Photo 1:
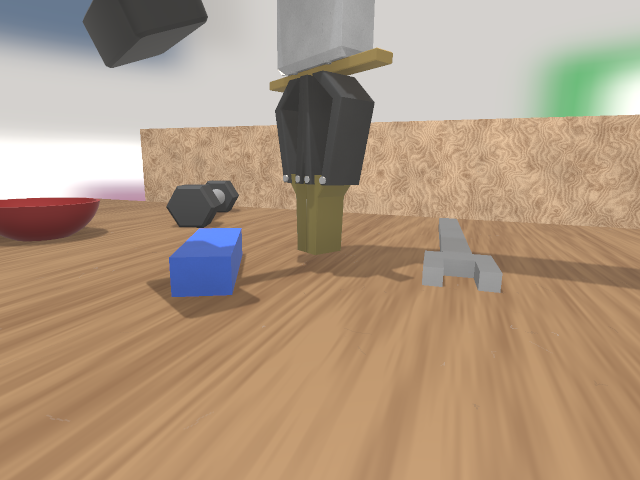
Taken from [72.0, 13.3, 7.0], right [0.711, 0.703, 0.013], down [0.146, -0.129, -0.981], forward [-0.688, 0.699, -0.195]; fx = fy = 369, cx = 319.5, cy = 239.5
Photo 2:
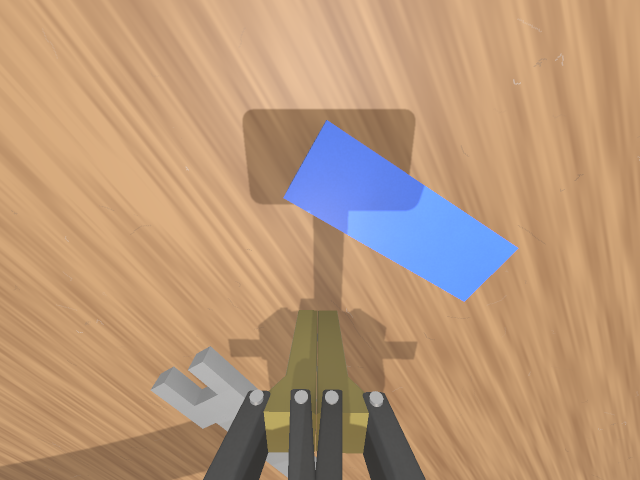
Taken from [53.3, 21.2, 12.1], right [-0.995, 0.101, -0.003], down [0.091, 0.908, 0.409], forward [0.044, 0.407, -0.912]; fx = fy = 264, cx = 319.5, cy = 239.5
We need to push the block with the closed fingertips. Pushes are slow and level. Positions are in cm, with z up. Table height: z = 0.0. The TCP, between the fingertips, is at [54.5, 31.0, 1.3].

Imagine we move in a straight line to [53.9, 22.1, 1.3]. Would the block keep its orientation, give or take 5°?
No.

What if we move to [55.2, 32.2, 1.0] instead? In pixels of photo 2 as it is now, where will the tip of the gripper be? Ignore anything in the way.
[308, 340]

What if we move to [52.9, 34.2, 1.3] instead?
[351, 369]

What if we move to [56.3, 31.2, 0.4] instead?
[286, 321]

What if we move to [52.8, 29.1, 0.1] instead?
[346, 282]
